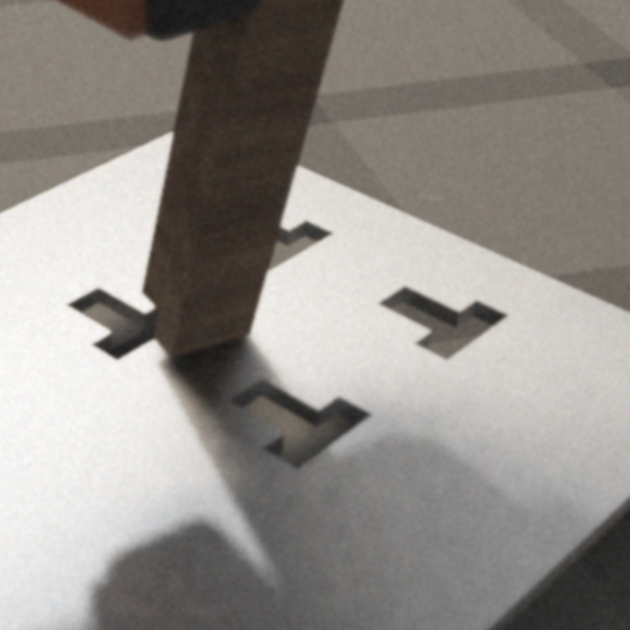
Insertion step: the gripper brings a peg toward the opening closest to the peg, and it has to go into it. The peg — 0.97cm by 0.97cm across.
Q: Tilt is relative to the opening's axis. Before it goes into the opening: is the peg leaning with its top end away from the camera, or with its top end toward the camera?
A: toward

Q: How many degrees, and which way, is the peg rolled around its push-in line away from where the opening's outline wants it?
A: 11.4° clockwise.

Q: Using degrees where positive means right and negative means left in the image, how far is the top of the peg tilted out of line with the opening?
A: 9.6°

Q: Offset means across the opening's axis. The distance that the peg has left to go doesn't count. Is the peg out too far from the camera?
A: No

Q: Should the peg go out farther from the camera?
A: Yes

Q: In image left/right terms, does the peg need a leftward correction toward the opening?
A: Yes

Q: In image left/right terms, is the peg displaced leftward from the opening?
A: No
